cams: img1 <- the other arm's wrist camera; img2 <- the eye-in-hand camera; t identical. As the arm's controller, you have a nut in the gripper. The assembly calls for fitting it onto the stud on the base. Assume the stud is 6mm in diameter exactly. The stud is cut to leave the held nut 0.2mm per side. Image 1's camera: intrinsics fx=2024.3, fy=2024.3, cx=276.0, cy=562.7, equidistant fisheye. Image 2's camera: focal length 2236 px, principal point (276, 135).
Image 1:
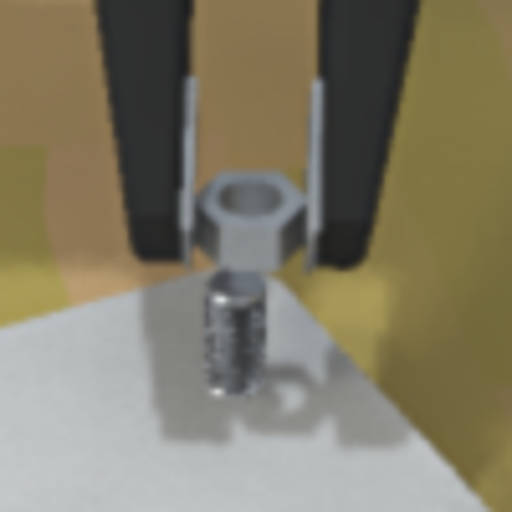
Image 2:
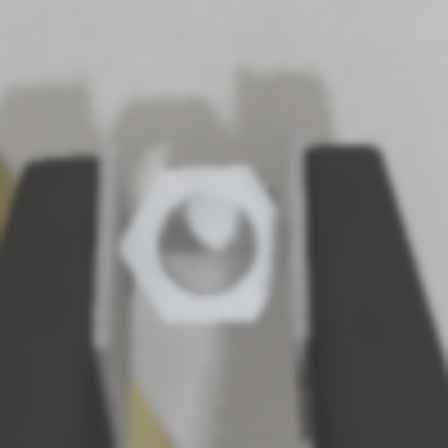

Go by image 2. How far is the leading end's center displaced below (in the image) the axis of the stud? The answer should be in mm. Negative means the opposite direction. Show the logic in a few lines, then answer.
Leading end at (210, 243), stud at (228, 208)
Gap along the axis ≈ 3.1 mm
Pushed straight on, it lands at (213, 243)
Its miss has a component of 34.8 px down in the image
Scale that way ≈ 15.1 px/mm
Offset = 34.8 / 15.1 = 2.3 mm
Answer: 2.3
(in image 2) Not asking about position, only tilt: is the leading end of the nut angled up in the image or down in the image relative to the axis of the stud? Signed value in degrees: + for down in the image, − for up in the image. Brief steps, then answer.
Leading end at (210, 243)
10 mm back along its center line: (203, 245)
If it were straight, that would be at (202, 245)
The difference has a component of 0.3 px down in the image
At about 16.57 px/mm, that's 0.3 / 16.57 = 0.0 mm
Its rear end leans asin(0.0 / 10) = 0° that way
Answer: 0
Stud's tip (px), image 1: (236, 283)
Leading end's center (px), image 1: (249, 243)
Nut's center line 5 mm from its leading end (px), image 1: (250, 199)
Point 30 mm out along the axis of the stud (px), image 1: (245, 3)
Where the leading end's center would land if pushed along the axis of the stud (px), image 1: (248, 270)
